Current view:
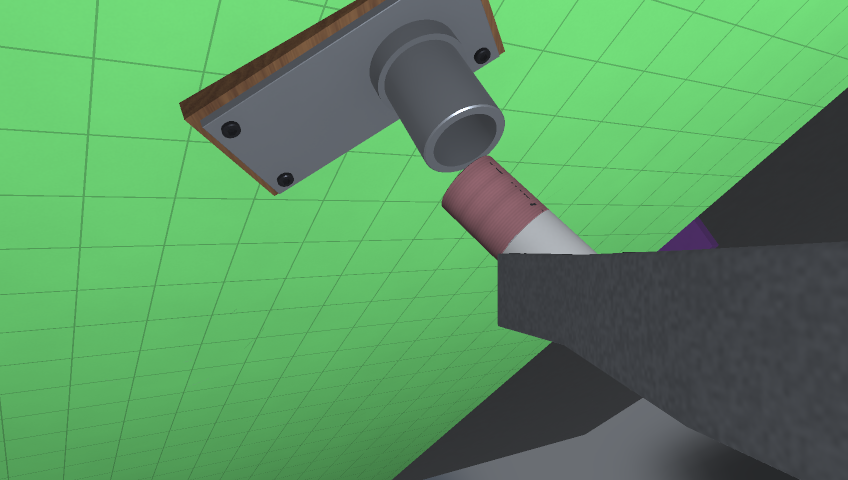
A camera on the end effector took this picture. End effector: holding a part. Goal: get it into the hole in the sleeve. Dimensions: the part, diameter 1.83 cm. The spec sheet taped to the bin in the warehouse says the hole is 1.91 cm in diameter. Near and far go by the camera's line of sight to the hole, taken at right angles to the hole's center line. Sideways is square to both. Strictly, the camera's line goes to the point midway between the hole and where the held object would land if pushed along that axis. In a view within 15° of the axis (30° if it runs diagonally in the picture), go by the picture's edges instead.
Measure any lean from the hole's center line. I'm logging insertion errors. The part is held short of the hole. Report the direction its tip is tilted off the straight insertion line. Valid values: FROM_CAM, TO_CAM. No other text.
TO_CAM
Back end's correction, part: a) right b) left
b
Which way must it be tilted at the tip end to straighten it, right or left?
right
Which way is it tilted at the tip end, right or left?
left
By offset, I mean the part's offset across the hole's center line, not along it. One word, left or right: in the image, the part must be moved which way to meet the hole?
right
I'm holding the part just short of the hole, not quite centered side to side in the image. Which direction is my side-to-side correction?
Rightward.
